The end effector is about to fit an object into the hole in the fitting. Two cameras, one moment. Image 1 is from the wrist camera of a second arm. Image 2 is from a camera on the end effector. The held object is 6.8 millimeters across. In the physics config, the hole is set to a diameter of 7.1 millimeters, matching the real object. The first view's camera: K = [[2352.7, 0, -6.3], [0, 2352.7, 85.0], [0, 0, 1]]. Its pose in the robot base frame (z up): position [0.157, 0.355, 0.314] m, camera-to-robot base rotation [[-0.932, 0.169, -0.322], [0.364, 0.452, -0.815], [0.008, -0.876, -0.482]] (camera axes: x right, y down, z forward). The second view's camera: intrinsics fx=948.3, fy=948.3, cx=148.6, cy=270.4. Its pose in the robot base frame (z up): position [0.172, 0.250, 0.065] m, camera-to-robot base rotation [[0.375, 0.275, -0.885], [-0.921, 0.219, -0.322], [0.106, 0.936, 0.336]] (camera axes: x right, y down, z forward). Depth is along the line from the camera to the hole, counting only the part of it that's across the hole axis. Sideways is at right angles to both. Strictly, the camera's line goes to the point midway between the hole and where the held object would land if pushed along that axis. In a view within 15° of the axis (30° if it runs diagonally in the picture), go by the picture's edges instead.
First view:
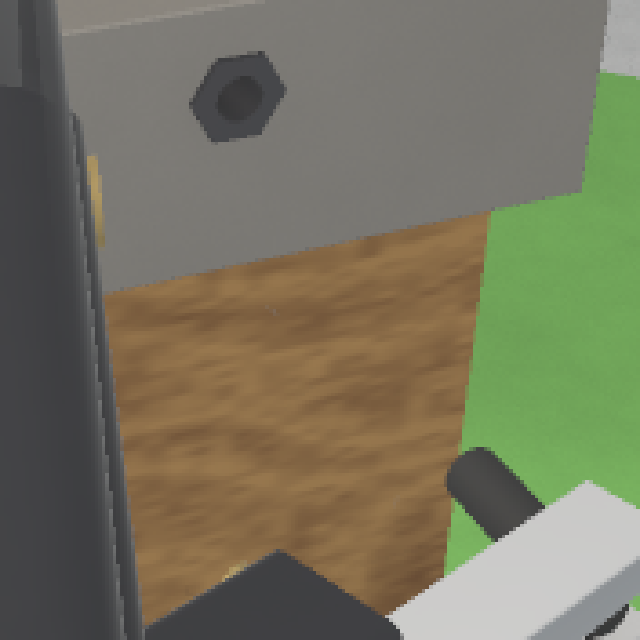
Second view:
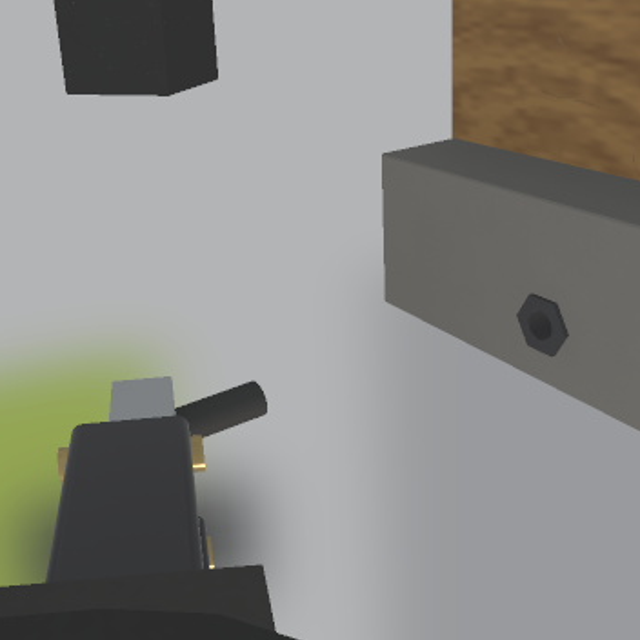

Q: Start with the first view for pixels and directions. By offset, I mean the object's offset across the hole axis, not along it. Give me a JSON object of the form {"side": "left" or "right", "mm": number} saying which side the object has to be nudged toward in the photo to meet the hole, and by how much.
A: {"side": "right", "mm": 11}

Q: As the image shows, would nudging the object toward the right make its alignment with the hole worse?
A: No

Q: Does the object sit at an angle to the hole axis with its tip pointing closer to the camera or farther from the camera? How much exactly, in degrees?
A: Farther, 3°

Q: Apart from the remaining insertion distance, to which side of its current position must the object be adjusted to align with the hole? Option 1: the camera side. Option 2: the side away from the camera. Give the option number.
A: 1

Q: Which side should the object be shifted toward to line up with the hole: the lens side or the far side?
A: the lens side
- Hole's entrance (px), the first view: x=239, y=99
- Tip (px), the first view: x=472, y=473
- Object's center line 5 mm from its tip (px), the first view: x=495, y=498
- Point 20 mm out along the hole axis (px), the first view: x=308, y=169
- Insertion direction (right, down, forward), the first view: [-0.36, -0.45, 0.81]
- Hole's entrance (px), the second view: x=539, y=325
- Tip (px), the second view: x=258, y=397
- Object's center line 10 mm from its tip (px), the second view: x=211, y=415
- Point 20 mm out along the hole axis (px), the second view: x=467, y=347
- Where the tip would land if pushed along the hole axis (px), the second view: x=568, y=305
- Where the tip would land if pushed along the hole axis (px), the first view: x=185, y=155
